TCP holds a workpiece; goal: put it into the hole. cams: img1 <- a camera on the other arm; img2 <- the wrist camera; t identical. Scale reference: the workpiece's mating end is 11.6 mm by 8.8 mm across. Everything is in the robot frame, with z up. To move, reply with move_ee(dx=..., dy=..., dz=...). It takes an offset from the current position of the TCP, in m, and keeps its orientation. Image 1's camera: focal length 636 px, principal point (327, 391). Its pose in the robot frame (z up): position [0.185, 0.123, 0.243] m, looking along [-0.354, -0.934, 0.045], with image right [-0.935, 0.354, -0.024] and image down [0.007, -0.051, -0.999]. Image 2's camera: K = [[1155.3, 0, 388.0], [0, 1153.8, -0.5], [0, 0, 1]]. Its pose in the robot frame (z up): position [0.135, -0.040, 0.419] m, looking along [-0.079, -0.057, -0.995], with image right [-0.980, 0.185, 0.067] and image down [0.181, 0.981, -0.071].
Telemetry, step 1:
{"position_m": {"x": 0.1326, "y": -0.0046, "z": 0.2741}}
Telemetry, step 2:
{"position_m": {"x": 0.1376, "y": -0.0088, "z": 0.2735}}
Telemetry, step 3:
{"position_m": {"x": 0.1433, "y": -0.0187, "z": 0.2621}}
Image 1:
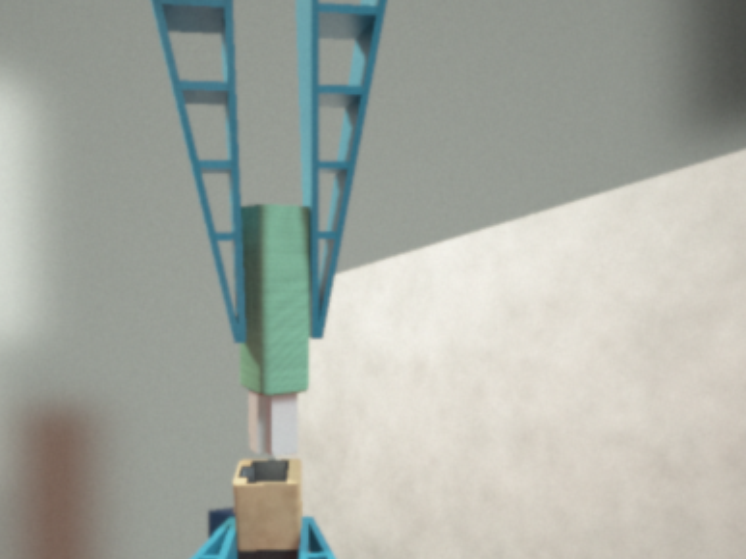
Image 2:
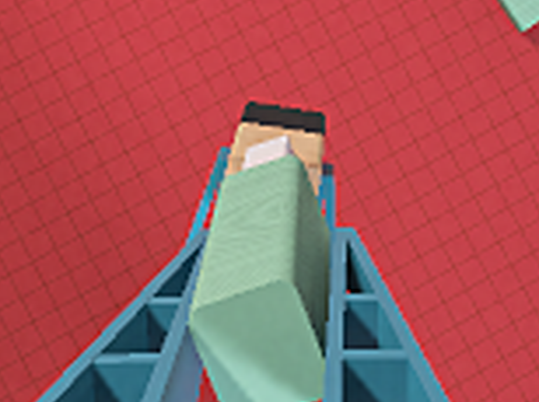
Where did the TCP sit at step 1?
{"x": 0.1326, "y": -0.0046, "z": 0.2741}
